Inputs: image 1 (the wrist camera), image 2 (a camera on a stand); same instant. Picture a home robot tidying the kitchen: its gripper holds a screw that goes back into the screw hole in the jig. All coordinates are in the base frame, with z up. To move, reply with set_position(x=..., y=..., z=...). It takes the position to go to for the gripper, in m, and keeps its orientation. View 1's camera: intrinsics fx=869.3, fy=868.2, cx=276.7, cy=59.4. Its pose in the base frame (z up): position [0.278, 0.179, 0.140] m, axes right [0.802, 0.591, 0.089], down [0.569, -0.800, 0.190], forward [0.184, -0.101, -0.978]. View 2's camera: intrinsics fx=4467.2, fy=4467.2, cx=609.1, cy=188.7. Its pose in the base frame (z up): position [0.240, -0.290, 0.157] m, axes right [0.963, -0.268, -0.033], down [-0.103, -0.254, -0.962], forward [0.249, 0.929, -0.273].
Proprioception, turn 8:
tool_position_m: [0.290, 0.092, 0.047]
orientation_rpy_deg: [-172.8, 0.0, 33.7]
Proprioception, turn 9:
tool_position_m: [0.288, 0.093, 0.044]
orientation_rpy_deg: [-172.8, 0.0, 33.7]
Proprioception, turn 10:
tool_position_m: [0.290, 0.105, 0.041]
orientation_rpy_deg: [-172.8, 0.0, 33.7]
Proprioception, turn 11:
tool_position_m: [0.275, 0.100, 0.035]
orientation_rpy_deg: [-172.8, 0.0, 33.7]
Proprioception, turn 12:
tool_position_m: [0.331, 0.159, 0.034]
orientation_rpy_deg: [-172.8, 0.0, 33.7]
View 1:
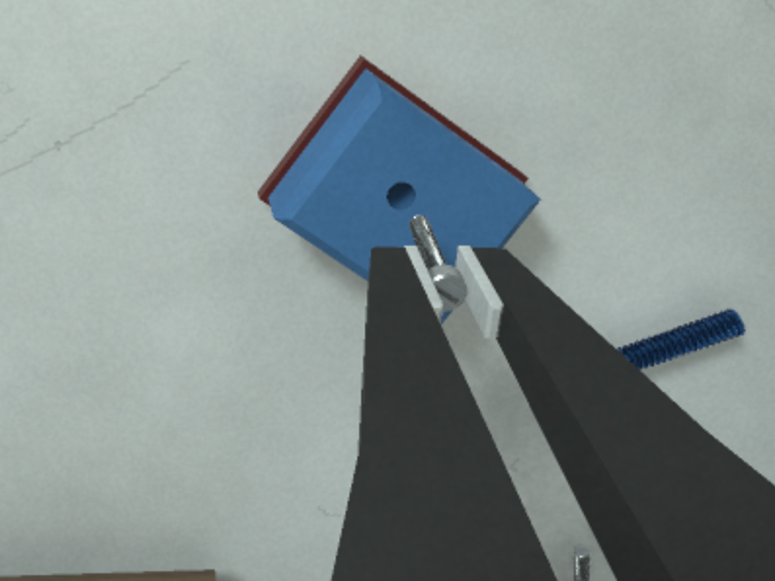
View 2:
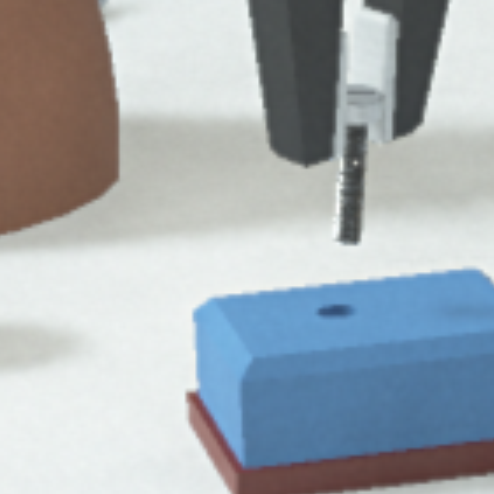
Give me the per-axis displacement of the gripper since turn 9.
[0.043, 0.066, -0.010]

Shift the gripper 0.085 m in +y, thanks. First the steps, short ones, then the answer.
Now at [0.331, 0.159, 0.034]
Move by [0.000, 0.085, 0.000]
x: 0.331 + 0.000 = 0.331
y: 0.159 + 0.085 = 0.244
z: 0.034 + 0.000 = 0.034
Answer: set_position(x=0.331, y=0.244, z=0.034)
